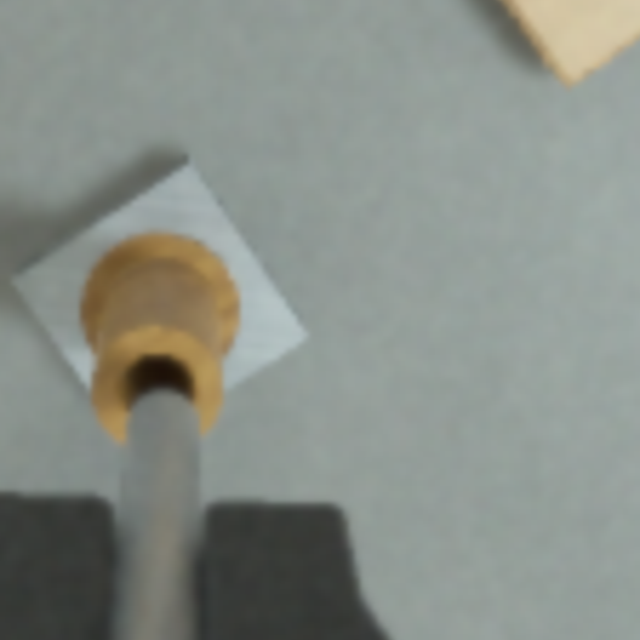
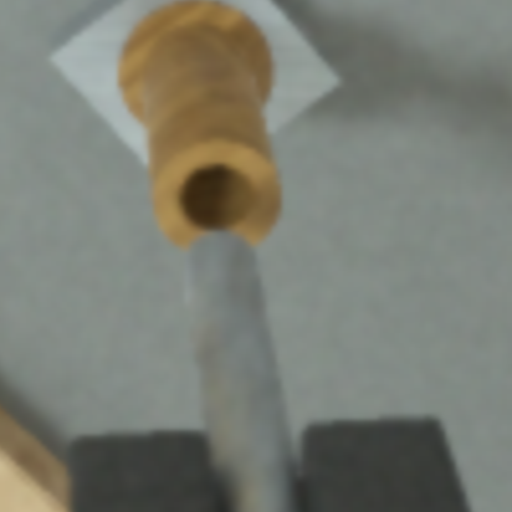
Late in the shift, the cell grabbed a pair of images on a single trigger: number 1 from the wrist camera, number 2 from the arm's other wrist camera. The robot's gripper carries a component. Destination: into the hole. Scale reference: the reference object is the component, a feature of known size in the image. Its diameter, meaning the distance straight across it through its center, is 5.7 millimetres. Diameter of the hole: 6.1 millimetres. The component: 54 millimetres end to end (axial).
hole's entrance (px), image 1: (157, 390)
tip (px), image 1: (163, 425)
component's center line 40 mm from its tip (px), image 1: (154, 629)
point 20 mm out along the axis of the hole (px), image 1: (153, 472)
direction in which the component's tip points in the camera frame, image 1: [0.01, -0.26, 0.97]
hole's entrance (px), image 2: (217, 200)
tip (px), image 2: (219, 260)
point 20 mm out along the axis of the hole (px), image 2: (239, 332)
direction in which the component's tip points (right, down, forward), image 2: [0.00, -0.34, 0.94]
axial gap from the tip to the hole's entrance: 10 mm
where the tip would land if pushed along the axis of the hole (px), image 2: (210, 201)
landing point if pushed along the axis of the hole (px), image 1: (164, 389)
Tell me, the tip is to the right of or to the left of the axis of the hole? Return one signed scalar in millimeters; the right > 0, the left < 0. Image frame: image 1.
1
